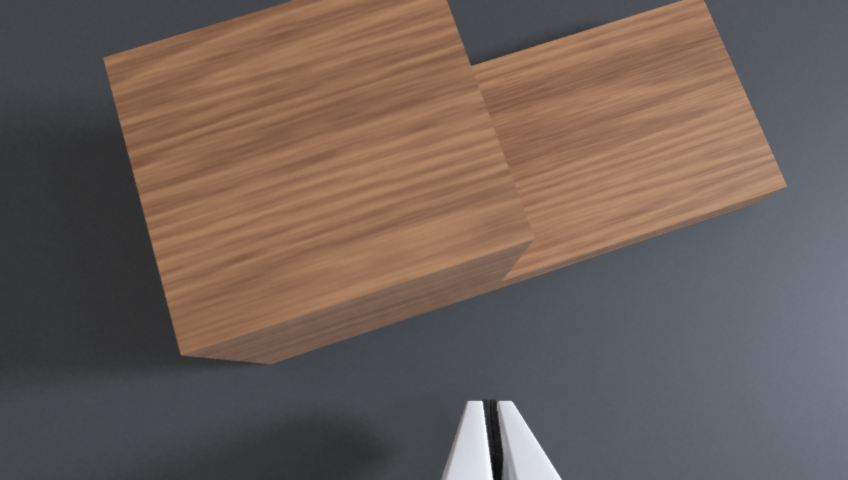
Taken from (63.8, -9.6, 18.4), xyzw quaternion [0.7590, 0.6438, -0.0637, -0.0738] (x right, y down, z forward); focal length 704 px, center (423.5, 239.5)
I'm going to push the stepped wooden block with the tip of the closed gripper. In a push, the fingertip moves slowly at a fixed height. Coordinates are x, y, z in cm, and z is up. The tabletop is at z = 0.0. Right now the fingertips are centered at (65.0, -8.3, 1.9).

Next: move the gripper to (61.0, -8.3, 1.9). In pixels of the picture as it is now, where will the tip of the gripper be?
(460, 252)

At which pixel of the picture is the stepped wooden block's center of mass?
(403, 182)

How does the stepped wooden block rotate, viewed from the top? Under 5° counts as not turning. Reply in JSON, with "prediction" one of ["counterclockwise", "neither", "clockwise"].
{"prediction": "counterclockwise"}
